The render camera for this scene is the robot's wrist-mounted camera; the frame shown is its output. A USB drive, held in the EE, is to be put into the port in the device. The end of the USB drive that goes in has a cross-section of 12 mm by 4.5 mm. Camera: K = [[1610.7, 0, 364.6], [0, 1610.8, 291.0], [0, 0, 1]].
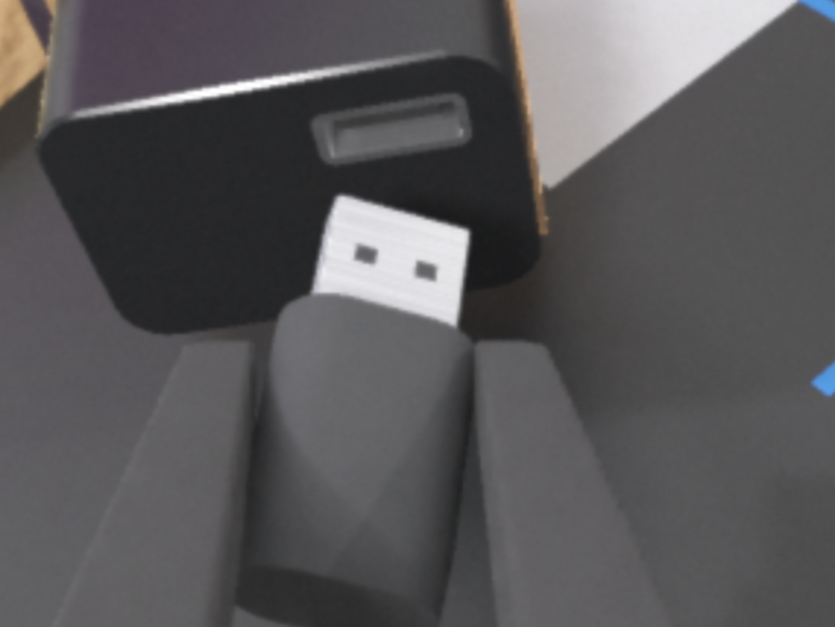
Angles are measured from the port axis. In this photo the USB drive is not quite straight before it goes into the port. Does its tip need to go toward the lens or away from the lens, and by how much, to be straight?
Away from the lens, 2°
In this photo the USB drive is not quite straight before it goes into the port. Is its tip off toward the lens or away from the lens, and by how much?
Toward the lens, 2°
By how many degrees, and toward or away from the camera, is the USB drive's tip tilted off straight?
2 degrees, toward the camera.
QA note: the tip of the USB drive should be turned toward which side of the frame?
Left
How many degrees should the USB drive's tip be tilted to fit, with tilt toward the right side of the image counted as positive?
-10°
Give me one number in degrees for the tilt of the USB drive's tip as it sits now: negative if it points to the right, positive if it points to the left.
-10°
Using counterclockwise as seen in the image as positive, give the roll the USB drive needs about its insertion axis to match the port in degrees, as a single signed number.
25
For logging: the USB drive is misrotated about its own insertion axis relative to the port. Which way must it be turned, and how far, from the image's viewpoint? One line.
counterclockwise 25 degrees
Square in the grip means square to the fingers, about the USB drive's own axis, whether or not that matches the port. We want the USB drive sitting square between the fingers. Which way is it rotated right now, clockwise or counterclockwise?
Right now it's rotated clockwise, by 14°.
